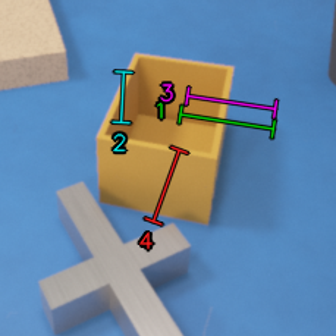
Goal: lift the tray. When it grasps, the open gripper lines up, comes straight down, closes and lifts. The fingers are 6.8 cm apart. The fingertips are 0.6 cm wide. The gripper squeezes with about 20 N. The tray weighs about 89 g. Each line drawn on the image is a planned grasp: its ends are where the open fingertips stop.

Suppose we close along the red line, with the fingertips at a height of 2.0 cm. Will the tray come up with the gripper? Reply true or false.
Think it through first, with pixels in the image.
Open fingertips: (153, 221) and (179, 150)
Way in: clear.
The fingers overlap it by 3.9 cm from their tips.
Width at the pads: 0.4 cm
Once gripped, the pads press on it head-on.
Weight: about 89 g
Center of mass: (168, 138), 4.9 cm horizontally from the middle of where it's gripped
The pads can hold that.
Answer: true
